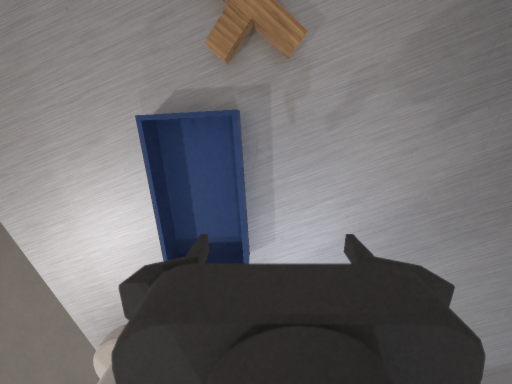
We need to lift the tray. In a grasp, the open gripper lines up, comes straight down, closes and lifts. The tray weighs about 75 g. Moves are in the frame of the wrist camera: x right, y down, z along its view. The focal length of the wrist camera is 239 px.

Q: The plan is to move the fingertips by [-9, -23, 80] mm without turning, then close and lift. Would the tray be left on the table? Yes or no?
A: No

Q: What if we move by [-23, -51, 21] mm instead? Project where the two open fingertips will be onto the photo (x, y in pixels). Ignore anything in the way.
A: [180, 162] and [299, 161]

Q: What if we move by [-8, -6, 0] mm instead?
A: [194, 233] and [330, 233]

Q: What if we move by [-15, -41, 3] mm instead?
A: [184, 173] and [318, 173]

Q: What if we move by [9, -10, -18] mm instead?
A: [218, 231] and [374, 231]

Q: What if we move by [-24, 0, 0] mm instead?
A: [168, 243] and [303, 243]

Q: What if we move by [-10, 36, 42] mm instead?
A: [206, 279] and [311, 279]
